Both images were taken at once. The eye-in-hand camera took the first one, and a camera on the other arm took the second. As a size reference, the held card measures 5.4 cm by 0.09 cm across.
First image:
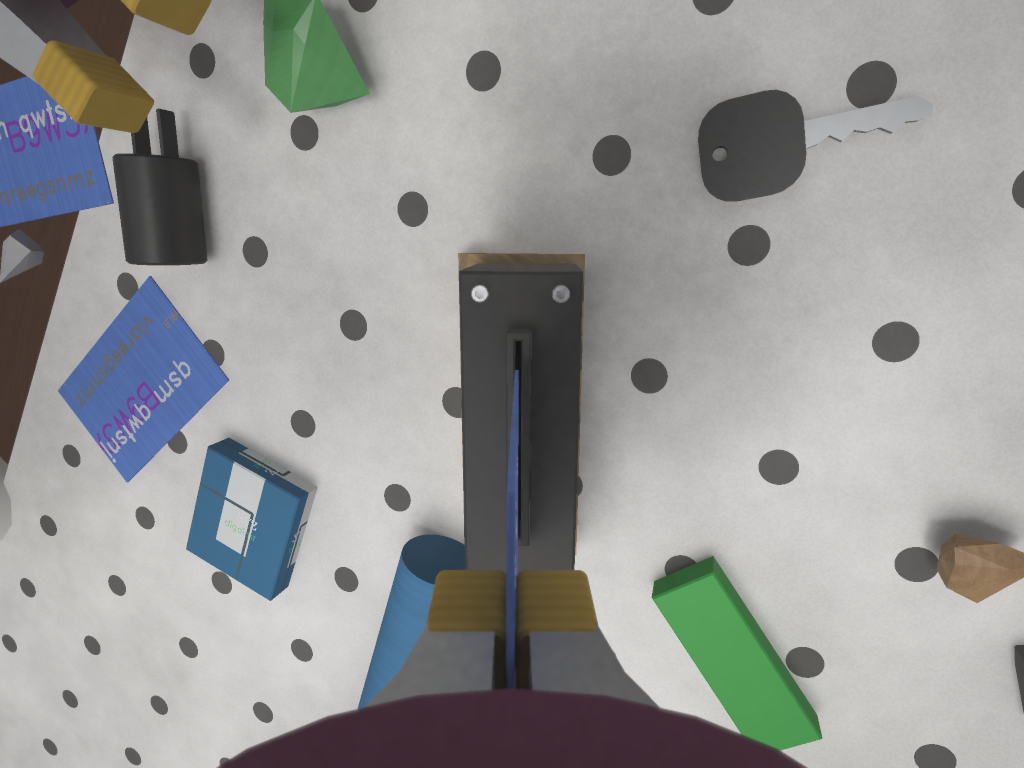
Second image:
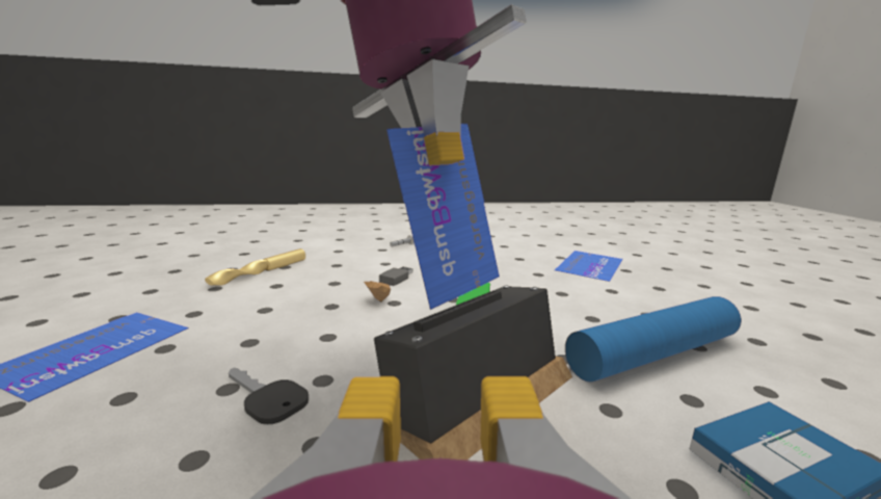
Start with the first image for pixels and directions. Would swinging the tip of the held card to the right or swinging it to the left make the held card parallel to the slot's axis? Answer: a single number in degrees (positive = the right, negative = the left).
+2
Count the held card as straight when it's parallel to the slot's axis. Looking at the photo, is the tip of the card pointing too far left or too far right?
It's pointing too far left.
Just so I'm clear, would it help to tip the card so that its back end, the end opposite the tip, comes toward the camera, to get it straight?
No
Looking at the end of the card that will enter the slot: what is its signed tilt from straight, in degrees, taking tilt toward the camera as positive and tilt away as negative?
-4°
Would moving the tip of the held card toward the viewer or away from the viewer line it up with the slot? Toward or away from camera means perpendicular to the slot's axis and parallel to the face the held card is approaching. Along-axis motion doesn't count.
toward
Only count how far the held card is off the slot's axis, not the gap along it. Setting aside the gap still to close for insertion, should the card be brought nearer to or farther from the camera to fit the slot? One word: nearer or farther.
nearer
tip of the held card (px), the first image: (516, 473)
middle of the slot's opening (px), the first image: (517, 444)
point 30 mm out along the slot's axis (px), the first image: (511, 491)
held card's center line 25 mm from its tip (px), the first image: (515, 511)
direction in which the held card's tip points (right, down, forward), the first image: [0.02, -0.18, 0.98]
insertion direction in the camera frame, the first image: [0.06, -0.24, 0.97]
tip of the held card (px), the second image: (467, 292)
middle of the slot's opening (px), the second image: (460, 304)
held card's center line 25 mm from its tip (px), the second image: (457, 245)
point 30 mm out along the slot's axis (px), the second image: (452, 247)
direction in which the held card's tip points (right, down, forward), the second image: [0.22, 0.97, 0.12]
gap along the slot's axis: 5 mm
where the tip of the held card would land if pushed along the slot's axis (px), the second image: (469, 301)
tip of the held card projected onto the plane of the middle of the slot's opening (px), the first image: (517, 466)
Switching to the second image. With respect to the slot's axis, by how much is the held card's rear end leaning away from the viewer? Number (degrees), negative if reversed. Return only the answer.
-1
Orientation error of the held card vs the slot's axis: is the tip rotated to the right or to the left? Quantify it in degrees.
4° right
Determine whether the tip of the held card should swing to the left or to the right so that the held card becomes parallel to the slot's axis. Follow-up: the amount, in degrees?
4° left
